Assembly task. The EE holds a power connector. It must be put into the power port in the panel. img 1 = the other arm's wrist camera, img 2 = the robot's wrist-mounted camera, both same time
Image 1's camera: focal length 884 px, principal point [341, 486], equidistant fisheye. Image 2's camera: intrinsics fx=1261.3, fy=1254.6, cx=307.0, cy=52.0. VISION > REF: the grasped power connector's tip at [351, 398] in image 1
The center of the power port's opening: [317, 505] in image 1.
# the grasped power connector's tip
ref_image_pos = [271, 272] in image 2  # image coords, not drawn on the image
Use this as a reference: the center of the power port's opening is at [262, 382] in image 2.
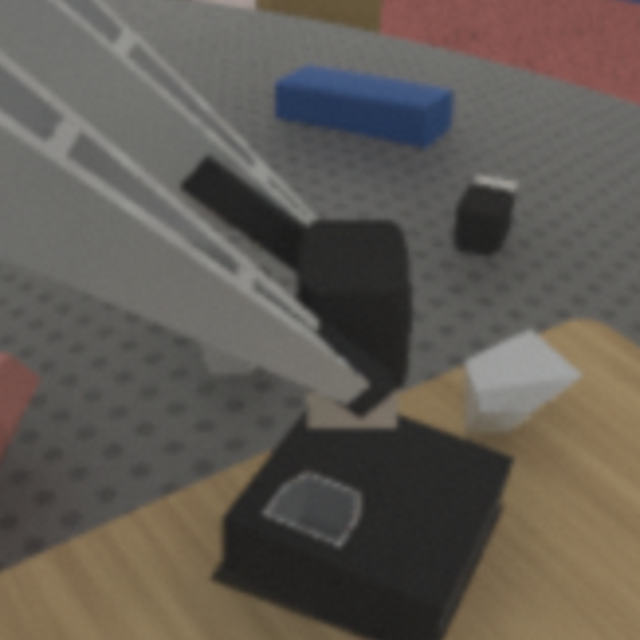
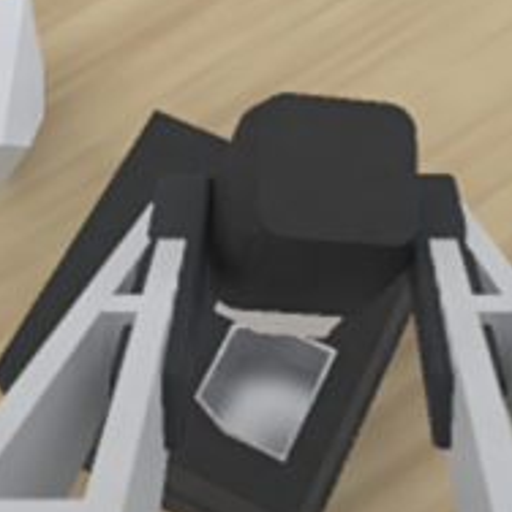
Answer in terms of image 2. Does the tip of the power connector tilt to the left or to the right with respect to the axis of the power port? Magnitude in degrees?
Left, 11.7 degrees
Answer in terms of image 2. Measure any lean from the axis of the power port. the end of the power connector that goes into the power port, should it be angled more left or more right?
right
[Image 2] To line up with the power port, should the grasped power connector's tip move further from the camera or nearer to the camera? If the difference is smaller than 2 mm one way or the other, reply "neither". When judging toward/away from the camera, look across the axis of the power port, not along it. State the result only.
Nearer
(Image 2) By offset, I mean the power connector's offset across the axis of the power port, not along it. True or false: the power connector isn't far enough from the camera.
False
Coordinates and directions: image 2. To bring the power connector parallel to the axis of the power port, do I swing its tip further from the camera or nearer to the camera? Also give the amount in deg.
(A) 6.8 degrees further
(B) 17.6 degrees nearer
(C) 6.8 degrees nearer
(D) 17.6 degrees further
C
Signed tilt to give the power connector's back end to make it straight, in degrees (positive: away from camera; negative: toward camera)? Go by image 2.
+6.8°
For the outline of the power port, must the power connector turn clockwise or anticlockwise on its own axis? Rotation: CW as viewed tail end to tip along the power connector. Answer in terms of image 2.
Clockwise
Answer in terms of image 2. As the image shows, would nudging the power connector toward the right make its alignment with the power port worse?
Yes
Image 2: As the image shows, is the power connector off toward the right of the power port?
Yes
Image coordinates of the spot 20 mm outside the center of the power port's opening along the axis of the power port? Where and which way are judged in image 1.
[325, 435]
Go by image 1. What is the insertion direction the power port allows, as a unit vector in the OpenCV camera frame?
[-0.10, 0.69, 0.72]
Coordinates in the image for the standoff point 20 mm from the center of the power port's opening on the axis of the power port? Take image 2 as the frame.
[257, 333]
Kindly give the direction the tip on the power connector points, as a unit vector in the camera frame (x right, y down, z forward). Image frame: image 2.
[-0.21, 0.44, 0.87]
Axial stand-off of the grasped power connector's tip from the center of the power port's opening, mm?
31.3 mm
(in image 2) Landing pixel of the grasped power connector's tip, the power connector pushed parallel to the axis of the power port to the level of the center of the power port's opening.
[276, 356]
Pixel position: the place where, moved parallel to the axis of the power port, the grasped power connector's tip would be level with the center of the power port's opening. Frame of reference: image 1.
[336, 513]
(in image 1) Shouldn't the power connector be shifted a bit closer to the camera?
No
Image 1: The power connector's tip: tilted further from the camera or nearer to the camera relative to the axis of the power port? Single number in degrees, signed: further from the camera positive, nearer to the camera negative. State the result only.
12.8
